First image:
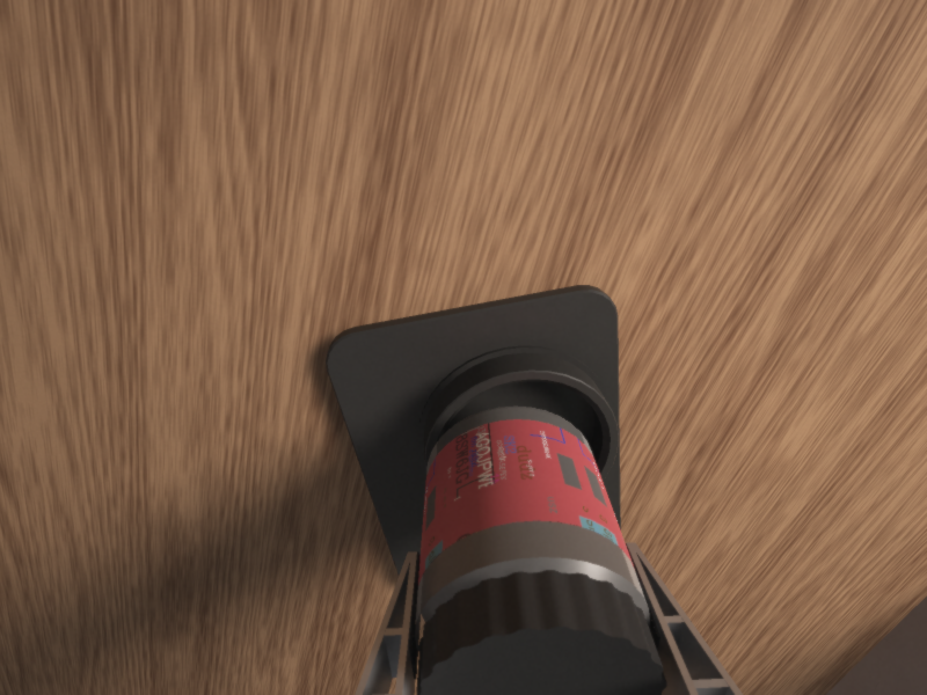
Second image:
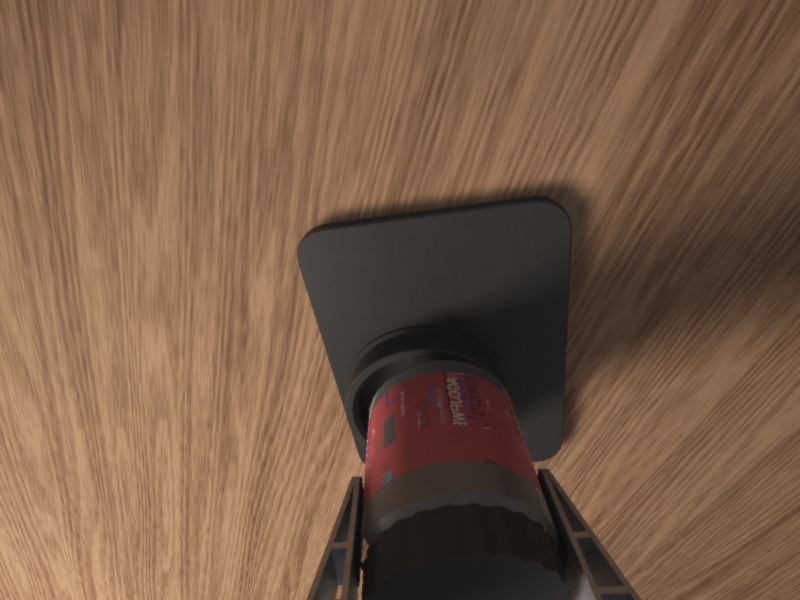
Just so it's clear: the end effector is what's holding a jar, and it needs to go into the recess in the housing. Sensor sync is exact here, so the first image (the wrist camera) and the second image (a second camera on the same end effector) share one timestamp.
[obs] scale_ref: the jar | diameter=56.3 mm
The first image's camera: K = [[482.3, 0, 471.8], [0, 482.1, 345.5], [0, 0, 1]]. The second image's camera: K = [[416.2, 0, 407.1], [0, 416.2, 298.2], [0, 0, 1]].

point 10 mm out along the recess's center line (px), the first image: (529, 476)
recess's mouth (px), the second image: (426, 415)
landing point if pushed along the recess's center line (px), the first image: (508, 465)
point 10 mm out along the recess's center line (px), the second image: (426, 434)
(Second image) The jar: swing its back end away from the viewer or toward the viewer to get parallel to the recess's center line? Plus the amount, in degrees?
away, 1 deg
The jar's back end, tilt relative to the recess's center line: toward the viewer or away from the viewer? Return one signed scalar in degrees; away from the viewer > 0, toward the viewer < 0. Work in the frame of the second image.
-1
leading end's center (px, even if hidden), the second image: (439, 413)
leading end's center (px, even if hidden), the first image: (509, 469)
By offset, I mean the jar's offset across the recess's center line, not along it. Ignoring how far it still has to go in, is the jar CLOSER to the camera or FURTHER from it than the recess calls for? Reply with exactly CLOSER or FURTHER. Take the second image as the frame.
CLOSER
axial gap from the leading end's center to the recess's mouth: 2 mm
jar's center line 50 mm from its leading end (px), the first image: (528, 611)
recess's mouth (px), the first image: (523, 455)
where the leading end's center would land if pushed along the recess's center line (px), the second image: (439, 409)
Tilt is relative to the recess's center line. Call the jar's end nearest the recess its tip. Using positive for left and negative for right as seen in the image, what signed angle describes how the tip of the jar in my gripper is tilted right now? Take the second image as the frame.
4°
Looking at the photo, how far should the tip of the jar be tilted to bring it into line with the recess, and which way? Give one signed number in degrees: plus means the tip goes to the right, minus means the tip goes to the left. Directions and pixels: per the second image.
4°
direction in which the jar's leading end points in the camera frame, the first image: [-0.03, -0.48, 0.87]
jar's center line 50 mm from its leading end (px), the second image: (456, 536)
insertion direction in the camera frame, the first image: [-0.11, -0.46, 0.88]
